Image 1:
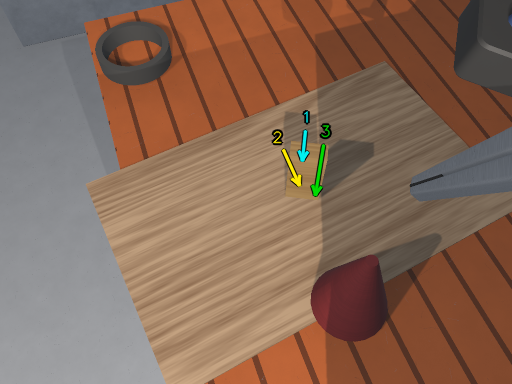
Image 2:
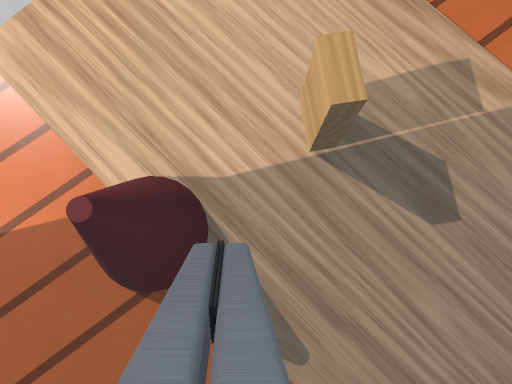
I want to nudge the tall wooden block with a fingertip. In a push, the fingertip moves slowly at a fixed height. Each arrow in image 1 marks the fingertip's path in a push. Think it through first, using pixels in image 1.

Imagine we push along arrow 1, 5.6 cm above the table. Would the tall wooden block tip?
Center of mass: (305, 172)
Path: (305, 131) to (302, 159)
The push is 5.6 cm up, and the edge of the base is 0.9 cm past the center of mass.
Tipping takes table friction over about 0.2, and most tables have more.
Answer: Yes.
